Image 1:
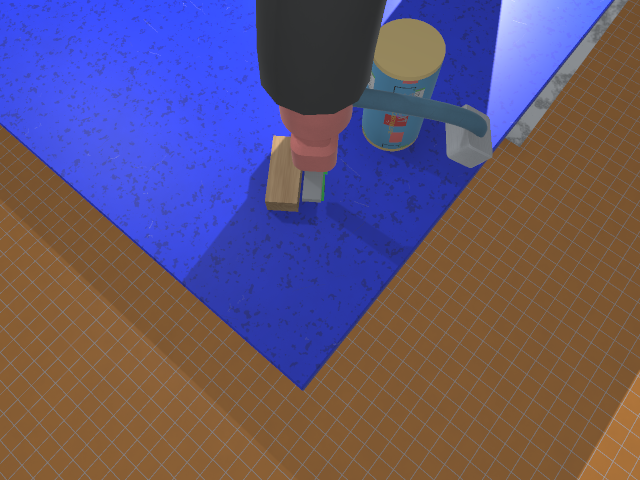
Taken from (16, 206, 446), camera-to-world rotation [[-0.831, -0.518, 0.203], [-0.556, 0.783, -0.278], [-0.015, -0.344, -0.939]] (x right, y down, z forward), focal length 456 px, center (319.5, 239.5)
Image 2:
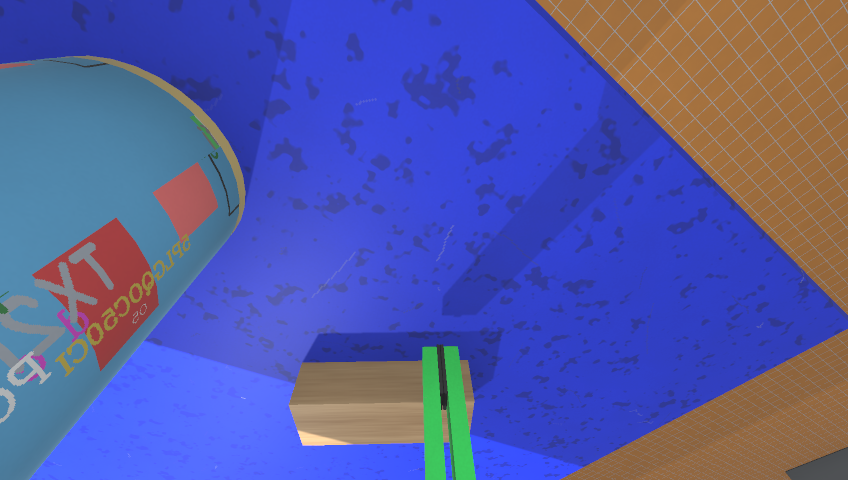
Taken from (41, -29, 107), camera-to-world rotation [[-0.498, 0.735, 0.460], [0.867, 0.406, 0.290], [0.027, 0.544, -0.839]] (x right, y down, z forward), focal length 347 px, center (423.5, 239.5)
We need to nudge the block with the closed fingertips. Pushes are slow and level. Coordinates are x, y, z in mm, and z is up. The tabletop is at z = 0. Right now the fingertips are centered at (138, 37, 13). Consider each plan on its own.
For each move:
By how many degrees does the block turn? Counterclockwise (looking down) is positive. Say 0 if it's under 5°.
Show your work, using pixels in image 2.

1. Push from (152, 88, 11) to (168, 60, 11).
Center of mass: (385, 402)
Path: (514, 399) to (447, 401)
The line of the push goes through the center of mass.
That leaves almost no lever to turn it.
Answer: 0

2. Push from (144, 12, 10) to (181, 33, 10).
Center of mass: (385, 402)
Path: (380, 337) to (385, 399)
The line of the push goes through the center of mass.
That leaves almost no lever to turn it.
Answer: 0

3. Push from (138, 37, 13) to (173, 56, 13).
Center of mass: (385, 402)
Path: (439, 352) to (436, 408)
Looking along the push, its line passes 24 mm left of the center of mass.
Pushing on the left turns it clockwise.
Answer: -28

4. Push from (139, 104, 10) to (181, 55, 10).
Center of mass: (385, 402)
Path: (558, 392) to (425, 409)
Looking along the push, its line passes 12 mm left of the center of mass.
Pushing on the left turns it clockwise.
Answer: -6

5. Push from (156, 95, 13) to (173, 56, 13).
Center of mass: (385, 402)
Path: (523, 412) to (434, 409)
The line of the push goes through the center of mass.
That leaves almost no lever to turn it.
Answer: 0

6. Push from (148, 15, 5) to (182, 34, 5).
Center of mass: (385, 402)
Path: (382, 335) to (386, 390)
The line of the push goes through the center of mass.
That leaves almost no lever to turn it.
Answer: 0
